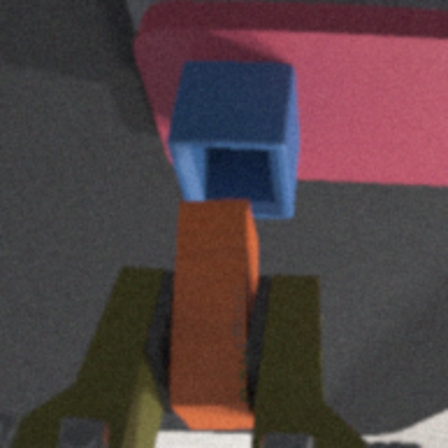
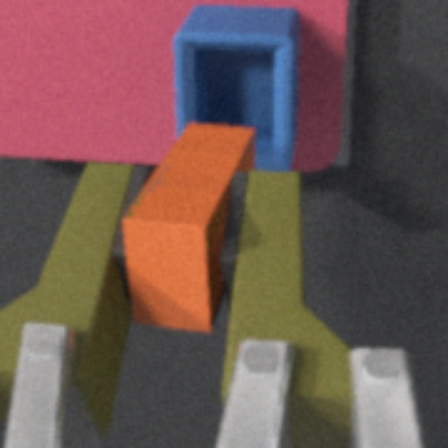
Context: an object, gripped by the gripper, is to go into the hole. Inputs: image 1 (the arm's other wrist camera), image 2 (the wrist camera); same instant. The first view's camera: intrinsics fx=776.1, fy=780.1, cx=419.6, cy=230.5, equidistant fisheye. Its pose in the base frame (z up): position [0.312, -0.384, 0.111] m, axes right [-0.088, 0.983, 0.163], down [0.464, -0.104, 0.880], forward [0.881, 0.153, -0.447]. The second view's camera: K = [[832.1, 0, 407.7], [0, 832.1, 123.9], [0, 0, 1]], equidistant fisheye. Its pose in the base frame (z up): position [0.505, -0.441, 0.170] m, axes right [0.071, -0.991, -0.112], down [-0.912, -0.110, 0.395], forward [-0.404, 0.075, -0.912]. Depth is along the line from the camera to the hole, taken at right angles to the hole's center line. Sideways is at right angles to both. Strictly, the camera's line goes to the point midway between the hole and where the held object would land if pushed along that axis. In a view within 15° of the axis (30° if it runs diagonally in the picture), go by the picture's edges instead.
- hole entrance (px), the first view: (232, 183)
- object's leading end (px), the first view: (220, 223)
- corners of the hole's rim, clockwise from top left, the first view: (186, 152), (266, 154), (275, 210), (203, 207)
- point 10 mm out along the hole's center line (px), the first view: (226, 228)
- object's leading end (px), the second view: (222, 171)
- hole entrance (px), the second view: (232, 105)
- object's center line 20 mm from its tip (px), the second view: (194, 225)
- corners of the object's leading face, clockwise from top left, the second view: (189, 122), (255, 128), (255, 217), (192, 212)
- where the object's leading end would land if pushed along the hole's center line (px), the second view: (232, 140)
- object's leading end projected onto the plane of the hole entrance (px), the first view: (229, 163)
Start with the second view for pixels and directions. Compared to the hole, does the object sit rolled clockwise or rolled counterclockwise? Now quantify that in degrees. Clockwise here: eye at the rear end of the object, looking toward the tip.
0°
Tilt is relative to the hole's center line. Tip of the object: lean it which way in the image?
Left
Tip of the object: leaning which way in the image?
Right
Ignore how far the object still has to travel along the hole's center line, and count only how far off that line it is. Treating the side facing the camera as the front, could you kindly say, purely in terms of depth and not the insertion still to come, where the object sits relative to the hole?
Behind it
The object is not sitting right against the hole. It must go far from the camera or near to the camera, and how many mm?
Near to the camera, by 7.0 mm.
